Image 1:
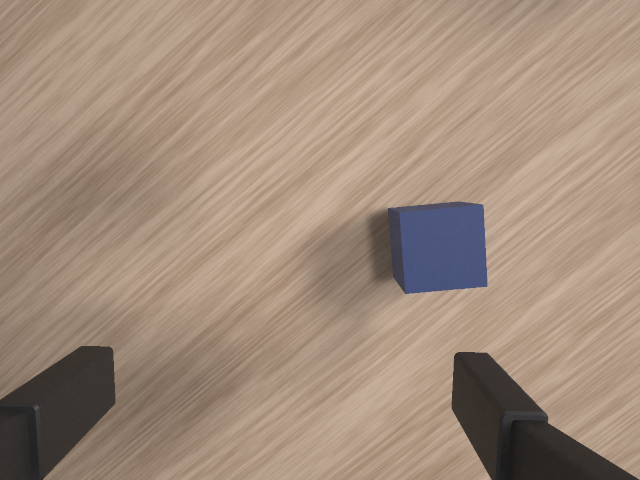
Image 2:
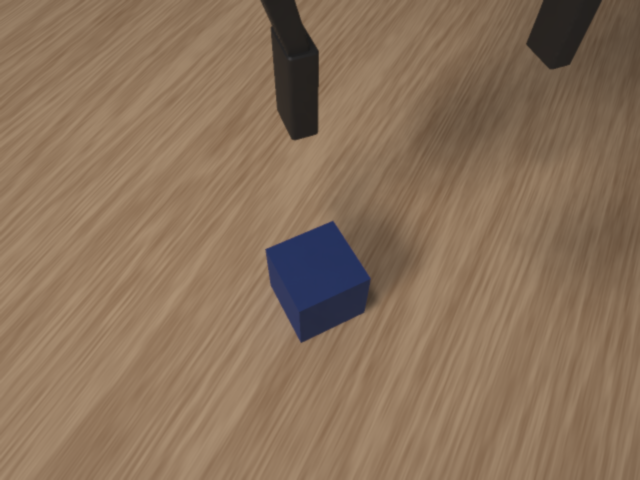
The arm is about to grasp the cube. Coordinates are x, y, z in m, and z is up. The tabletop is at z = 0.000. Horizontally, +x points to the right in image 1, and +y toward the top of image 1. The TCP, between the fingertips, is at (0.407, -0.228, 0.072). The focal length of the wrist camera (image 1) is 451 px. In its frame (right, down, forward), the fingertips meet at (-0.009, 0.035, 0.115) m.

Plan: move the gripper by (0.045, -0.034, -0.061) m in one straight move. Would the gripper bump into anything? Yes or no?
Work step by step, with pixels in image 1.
Path of the gripper's tip: (283, 378) to (410, 395)
Height above the table: 0.072 m to 0.011 m
Nothing is in the way.
Answer: No

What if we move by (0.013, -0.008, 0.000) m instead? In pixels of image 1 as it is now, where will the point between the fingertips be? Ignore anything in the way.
(332, 408)

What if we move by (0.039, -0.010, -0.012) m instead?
(426, 394)

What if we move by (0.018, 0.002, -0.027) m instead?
(348, 335)

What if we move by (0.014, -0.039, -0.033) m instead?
(335, 448)

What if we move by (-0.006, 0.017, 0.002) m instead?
(258, 314)
